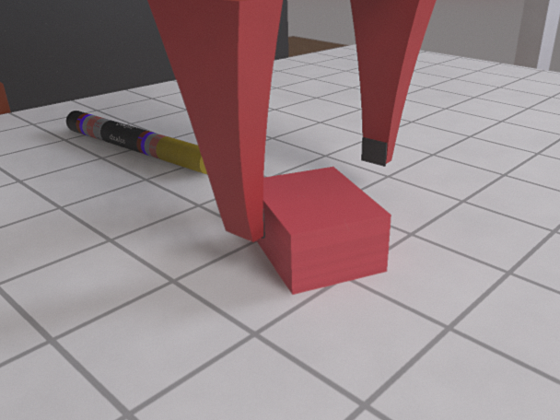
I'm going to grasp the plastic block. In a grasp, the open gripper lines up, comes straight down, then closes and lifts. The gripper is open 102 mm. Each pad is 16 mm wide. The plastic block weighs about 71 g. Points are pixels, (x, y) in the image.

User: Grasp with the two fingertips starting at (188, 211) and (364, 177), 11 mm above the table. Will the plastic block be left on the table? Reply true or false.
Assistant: true
